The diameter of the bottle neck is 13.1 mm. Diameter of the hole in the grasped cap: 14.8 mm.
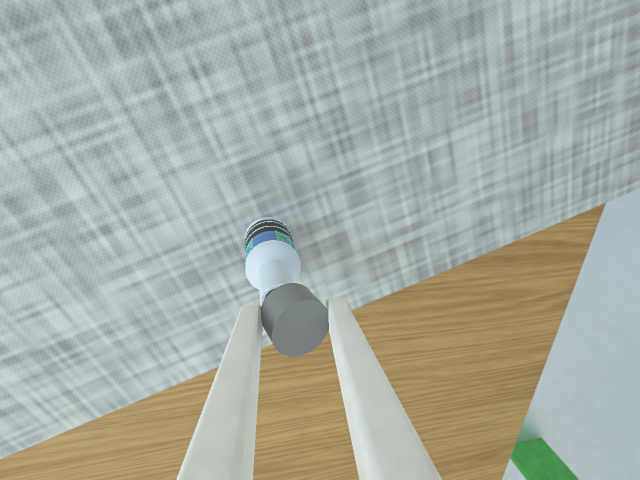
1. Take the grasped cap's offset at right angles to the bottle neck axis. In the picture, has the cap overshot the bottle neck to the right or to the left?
It has overshot to the right.
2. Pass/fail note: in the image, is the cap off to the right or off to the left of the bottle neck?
Off to the right
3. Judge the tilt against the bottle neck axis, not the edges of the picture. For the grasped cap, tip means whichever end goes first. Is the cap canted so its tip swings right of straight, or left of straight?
Left
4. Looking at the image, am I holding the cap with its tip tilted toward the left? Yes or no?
Yes
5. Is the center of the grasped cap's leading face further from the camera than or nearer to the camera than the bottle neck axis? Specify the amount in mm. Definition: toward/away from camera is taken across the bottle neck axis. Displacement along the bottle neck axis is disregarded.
2 mm nearer
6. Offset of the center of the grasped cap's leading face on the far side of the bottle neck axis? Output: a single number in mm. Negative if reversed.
-2
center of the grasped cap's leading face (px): [287, 308]
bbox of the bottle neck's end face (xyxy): [260, 284, 298, 316]
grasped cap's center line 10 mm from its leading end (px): [299, 325]
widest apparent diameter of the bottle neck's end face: 38 px
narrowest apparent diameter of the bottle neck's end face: 32 px
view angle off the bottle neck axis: 33°
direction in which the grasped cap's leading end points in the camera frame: [-0.45, -0.31, 0.84]
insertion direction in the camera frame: [-0.21, -0.38, 0.90]
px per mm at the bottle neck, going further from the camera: 2.4
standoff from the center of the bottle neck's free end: 8 mm
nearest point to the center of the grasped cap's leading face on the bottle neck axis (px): [281, 314]
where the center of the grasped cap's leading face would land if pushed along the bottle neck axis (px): [284, 295]
